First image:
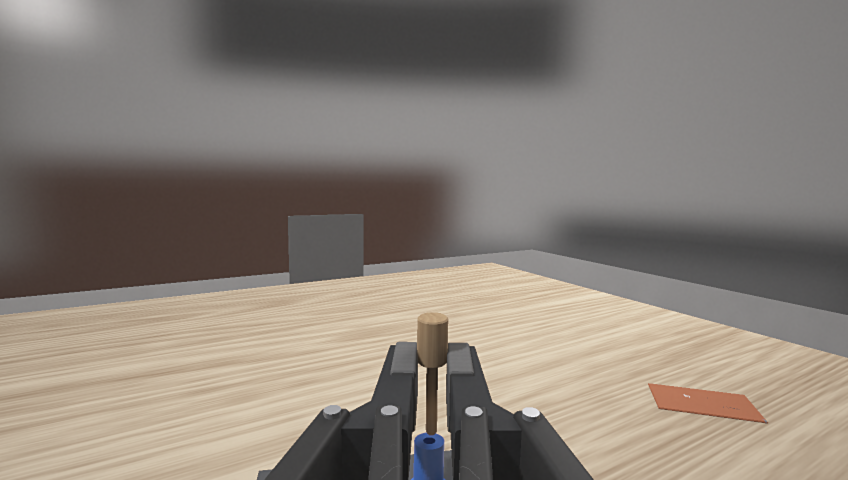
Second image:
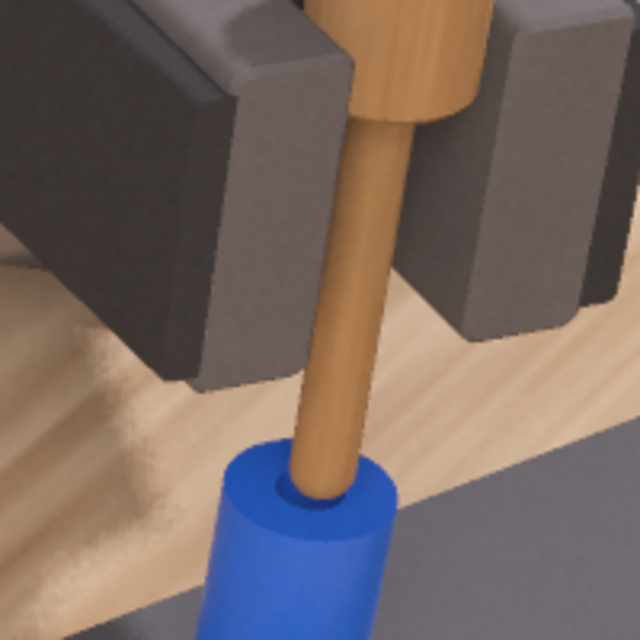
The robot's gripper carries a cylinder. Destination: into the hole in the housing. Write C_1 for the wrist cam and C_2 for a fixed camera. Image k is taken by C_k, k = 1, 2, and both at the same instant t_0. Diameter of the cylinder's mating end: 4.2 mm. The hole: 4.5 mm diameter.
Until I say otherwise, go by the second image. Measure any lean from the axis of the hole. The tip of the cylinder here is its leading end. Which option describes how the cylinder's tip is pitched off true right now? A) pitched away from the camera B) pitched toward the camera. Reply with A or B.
B
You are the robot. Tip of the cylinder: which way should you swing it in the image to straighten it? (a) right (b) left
b
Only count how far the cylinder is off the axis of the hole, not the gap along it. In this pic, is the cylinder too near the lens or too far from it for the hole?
Too near
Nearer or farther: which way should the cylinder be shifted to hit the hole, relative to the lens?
Farther
